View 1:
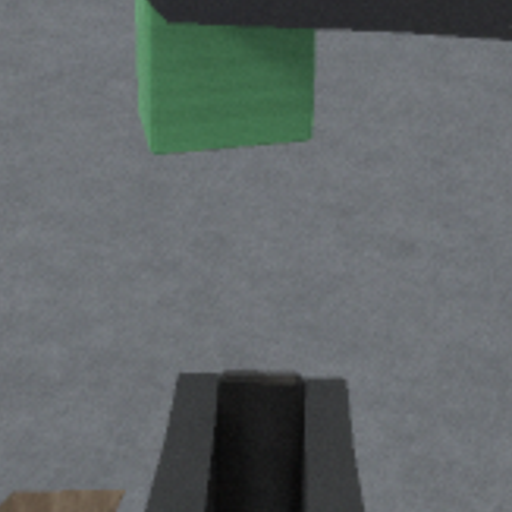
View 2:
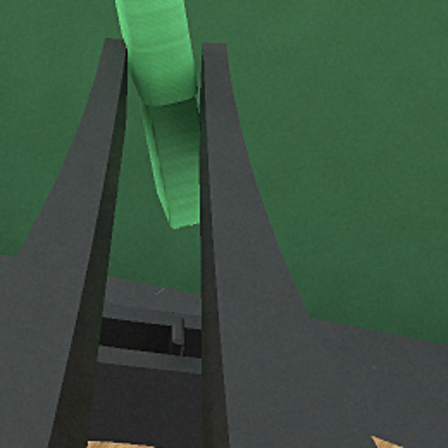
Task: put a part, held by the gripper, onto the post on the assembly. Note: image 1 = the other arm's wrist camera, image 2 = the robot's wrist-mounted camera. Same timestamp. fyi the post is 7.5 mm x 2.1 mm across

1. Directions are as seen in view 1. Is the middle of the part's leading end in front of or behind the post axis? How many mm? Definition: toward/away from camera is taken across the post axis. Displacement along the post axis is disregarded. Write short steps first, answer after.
View 1: leading end at [224, 126], post at [262, 372]
View 2: leading end at [186, 205], post at [178, 327]
Let g be the gap along the axis, d the offset away from view 1's camera, and s the offset to the right in view 1
s ≈ -3.7 mm
In view 1 it looks 19.6 mm out along the axis: 0.93 g + 0.36 d = 19.6
In view 2 it looks -1.8 mm across the axis (right is positive): 0.99 d + 0.11 s = -1.8
Solving: g = 21.6 mm, d = -1.4 mm
=> 1.4 mm in front
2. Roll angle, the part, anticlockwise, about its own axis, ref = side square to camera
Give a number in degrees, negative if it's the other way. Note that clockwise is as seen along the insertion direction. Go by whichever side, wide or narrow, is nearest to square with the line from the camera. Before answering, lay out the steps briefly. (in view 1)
Across its leading end, its midline runs from [144, 133] to [304, 119]
Square to the camera, that would run from [143, 126] to [305, 126]
So it's rolled about 10° anticlockwise
=> 10
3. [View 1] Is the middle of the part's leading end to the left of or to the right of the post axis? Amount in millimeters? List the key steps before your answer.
Leading end at [224, 126], post at [262, 372]
Gap along the axis ≈ 21.5 mm
Pushed straight on, it lands at [218, 377]
Its miss has a component of 43.8 px to the left
Scale that way ≈ 11.86 px/mm
Offset = 43.8 / 11.86 = 3.7 mm
=> 3.7 mm left
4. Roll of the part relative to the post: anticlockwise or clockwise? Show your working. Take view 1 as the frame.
Across its leading end, its midline runs from [144, 133] to [304, 119]
Matched to the post, that would run from [143, 124] to [305, 127]
So it's rolled about 13° anticlockwise
=> Anticlockwise
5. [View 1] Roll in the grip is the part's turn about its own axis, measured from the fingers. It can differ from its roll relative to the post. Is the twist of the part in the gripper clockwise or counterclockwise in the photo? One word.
counterclockwise
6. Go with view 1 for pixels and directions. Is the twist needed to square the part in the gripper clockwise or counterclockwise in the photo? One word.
clockwise
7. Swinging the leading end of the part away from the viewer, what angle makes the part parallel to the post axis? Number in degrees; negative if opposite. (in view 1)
-17
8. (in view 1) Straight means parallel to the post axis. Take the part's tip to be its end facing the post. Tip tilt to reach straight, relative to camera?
17° toward the camera.
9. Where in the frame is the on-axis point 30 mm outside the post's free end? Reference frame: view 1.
[273, 18]
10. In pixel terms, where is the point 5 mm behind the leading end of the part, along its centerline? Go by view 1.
[224, 70]
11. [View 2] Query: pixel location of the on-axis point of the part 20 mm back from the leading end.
[166, 96]
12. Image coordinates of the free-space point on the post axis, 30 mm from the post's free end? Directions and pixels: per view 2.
[201, 172]
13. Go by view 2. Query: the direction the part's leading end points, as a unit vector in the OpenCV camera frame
[0.18, 0.94, 0.29]
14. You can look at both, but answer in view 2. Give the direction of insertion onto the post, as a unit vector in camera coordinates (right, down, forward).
[-0.10, 0.94, 0.33]
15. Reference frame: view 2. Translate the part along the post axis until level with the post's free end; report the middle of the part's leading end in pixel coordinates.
[170, 312]
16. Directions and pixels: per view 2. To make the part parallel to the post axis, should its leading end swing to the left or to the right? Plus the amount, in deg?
17 deg left
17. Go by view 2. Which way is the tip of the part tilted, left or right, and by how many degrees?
Right, 17 degrees
